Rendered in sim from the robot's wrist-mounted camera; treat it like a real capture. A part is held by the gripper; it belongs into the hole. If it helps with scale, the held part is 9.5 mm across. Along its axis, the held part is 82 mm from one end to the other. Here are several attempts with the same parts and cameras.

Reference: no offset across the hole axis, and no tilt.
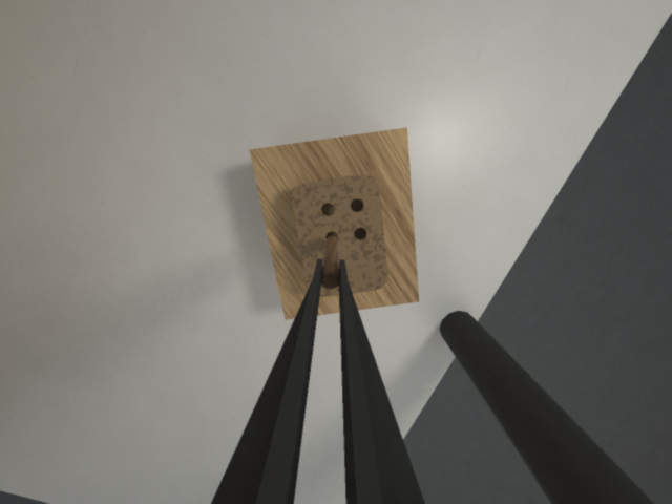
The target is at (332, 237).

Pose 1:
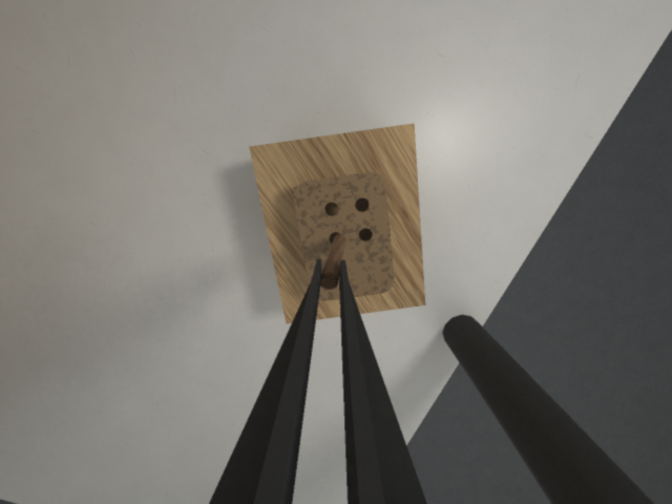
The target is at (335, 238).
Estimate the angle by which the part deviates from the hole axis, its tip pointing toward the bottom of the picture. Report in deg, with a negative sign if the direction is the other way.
-1
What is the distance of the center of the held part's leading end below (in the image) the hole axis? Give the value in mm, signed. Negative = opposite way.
0
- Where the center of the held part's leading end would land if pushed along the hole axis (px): (340, 239)
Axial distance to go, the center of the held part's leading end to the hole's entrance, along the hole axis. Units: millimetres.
Unclear when looking along the axis: probably 0 to 12 mm. A side view would settle it.

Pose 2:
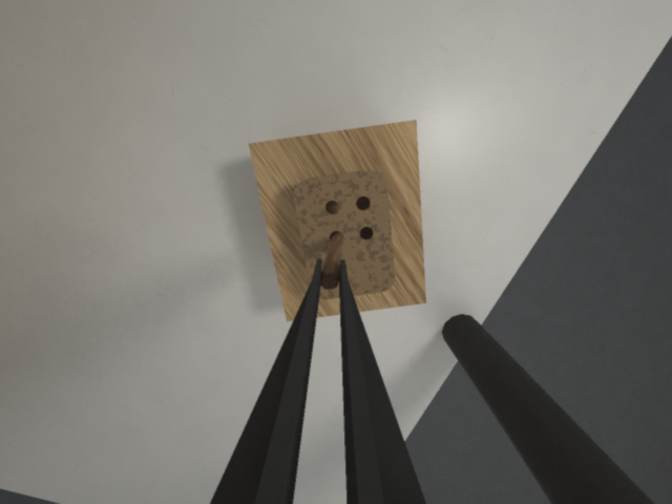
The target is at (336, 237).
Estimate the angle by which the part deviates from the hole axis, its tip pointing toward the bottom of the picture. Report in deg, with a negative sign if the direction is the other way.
0
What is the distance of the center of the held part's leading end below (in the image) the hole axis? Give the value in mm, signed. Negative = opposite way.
2
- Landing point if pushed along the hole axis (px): (337, 239)
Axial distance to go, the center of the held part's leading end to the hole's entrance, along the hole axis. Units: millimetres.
Unclear when looking along the axis: probably 0 to 10 mm. A side view would settle it.

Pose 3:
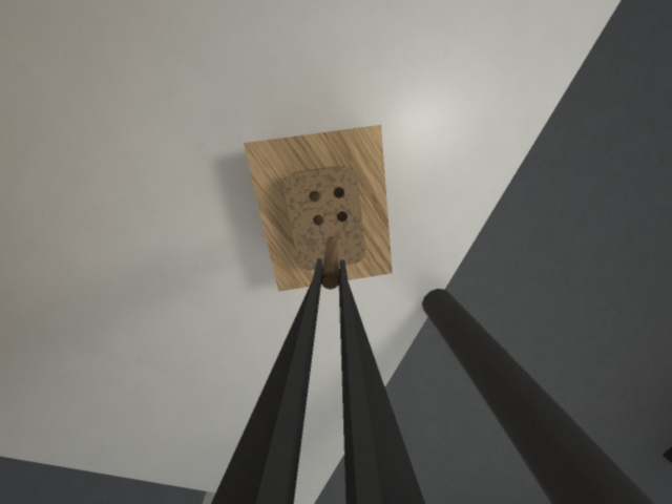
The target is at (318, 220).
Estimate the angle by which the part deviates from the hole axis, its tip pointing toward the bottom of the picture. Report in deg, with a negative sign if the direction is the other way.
4
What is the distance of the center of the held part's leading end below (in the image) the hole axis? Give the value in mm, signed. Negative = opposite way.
4
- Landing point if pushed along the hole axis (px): (328, 223)
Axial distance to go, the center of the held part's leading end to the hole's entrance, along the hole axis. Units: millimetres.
Unclear when looking along the axis: probably 43 to 70 mm. A side view would settle it.

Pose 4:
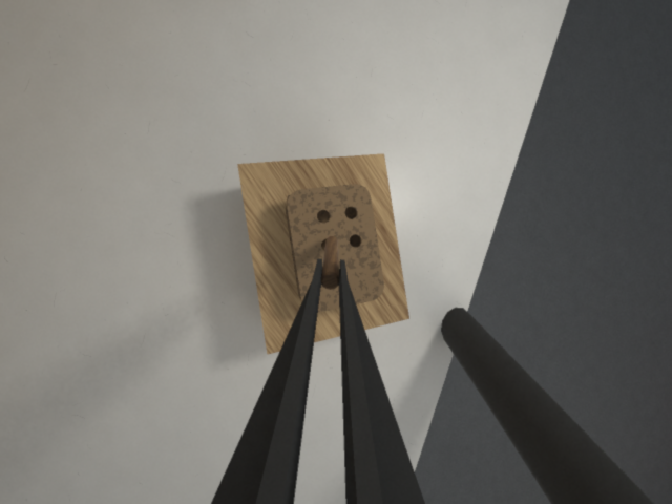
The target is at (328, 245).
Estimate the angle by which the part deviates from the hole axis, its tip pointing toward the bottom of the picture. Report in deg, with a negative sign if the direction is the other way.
-16
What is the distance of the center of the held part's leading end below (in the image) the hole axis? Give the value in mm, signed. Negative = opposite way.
-3
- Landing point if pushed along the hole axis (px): (329, 241)
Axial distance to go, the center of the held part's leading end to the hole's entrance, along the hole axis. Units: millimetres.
Unclear when looking along the axis: probably 0 to 17 mm. A side view would settle it.
